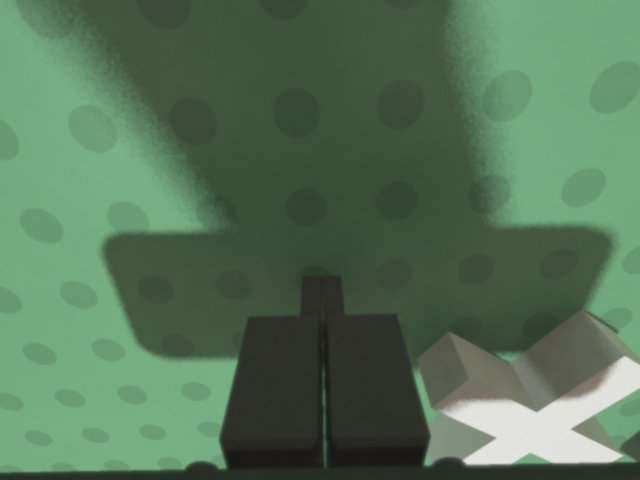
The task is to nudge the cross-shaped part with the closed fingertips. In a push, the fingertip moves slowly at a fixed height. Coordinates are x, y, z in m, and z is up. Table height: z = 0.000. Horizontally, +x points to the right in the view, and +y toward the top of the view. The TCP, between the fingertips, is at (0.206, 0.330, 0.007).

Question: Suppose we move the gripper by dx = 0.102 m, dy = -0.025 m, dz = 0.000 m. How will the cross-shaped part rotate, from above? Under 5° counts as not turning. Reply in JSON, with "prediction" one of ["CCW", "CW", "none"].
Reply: {"prediction": "CW"}

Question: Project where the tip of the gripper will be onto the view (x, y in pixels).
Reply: (623, 360)

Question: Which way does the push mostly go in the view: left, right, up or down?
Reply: right
